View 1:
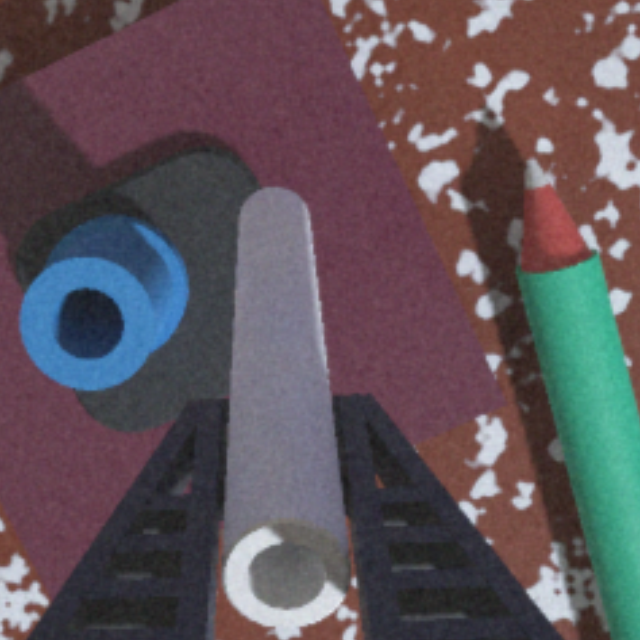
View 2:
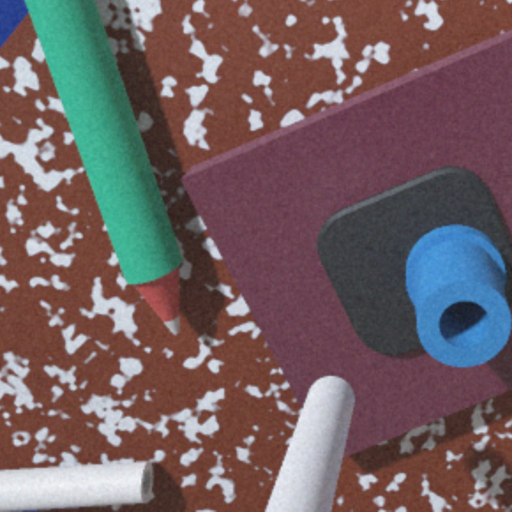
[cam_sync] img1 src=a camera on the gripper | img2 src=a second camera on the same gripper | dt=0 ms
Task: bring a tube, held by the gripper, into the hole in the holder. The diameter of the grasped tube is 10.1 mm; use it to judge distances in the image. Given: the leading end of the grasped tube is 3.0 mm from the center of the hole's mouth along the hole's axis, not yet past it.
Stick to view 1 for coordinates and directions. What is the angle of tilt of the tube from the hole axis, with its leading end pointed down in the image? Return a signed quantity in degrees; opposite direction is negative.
-10

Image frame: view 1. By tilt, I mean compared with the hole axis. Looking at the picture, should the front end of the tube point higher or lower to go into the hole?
lower

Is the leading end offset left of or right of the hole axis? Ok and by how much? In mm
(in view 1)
28.0 mm right

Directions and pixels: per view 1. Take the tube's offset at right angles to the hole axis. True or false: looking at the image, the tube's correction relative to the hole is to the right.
False

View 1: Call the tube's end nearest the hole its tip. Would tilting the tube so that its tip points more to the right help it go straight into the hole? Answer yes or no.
yes

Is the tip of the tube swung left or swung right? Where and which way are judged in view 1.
It's swung left.

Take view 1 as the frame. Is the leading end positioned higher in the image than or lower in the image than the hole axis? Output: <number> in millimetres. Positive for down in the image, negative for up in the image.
-16.4
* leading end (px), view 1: (274, 220)
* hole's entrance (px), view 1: (87, 324)
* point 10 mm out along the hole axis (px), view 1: (73, 342)
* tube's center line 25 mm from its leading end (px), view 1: (276, 289)
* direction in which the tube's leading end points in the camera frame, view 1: [0.00, -0.33, 0.94]
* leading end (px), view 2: (331, 399)
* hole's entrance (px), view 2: (464, 324)
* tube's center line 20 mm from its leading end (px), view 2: (317, 446)
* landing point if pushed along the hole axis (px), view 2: (332, 391)
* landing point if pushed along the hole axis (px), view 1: (275, 216)

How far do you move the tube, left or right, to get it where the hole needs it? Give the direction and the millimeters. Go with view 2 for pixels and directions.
28.7 mm right

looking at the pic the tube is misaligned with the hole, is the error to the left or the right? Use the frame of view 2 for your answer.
to the left
